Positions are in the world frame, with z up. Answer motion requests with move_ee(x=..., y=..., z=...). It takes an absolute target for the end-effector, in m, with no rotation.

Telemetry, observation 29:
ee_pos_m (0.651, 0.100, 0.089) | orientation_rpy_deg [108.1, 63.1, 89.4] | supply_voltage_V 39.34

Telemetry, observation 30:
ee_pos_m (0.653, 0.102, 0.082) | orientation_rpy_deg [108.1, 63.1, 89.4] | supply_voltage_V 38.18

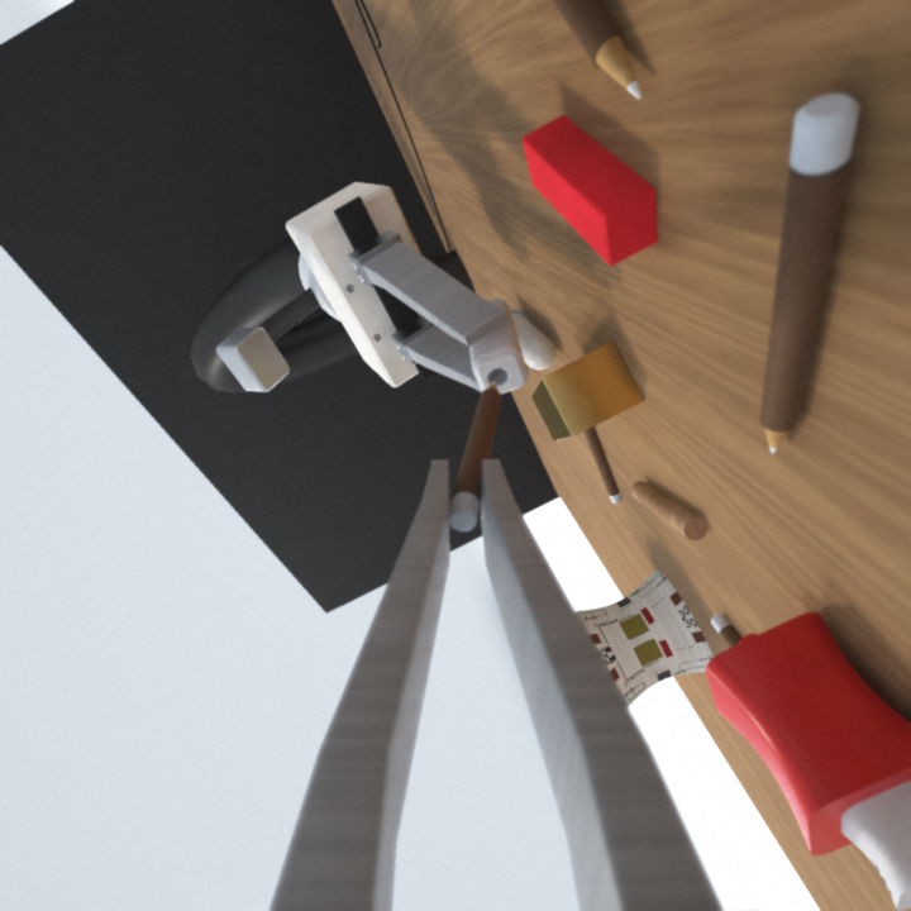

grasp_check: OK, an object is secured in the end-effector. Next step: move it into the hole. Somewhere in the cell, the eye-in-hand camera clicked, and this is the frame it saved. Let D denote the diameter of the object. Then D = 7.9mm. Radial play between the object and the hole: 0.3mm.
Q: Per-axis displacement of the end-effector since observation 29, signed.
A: (0.002, 0.002, -0.007)
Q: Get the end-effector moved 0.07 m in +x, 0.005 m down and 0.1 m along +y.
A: move_ee(x=0.723, y=0.202, z=0.077)
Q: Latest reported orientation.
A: [108.1, 63.1, 89.4]
